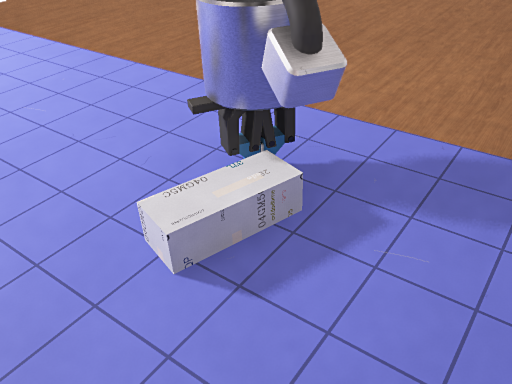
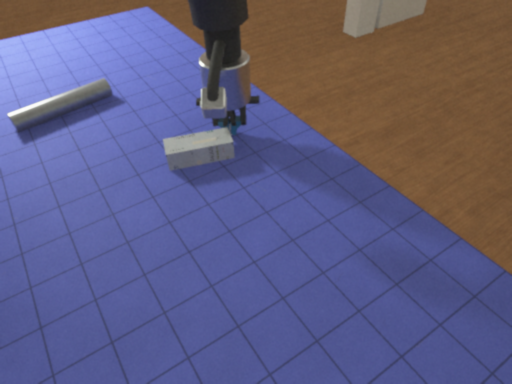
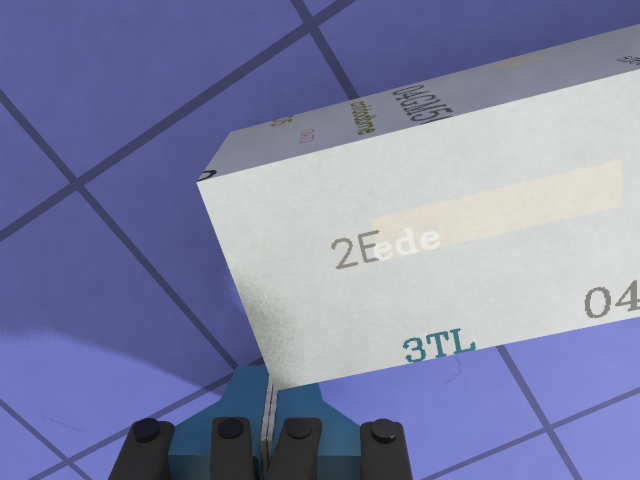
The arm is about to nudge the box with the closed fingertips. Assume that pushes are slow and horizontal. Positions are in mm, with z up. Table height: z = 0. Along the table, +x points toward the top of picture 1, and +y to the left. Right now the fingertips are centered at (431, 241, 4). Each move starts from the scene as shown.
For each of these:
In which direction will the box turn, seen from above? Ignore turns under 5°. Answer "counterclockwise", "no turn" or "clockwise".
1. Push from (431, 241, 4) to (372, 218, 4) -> clockwise
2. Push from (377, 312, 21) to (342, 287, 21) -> counterclockwise
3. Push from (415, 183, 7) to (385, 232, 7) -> no turn
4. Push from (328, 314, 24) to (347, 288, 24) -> no turn
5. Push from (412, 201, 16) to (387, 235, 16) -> no turn
